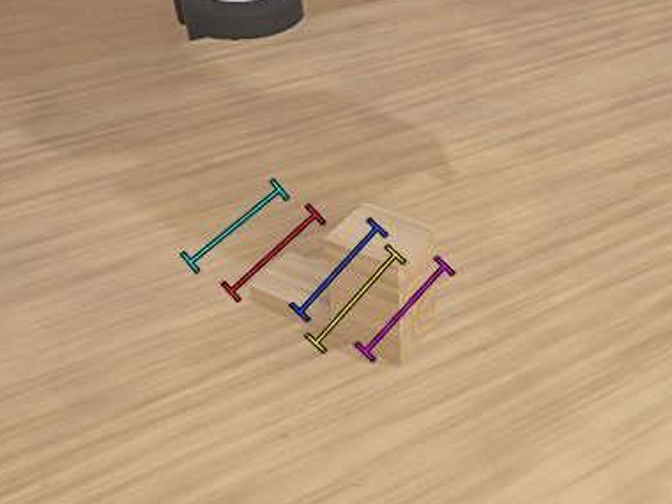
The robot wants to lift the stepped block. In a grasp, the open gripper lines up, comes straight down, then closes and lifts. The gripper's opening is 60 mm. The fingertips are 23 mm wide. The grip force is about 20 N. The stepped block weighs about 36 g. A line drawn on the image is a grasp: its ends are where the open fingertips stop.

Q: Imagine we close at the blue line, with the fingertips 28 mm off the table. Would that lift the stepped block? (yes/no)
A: yes
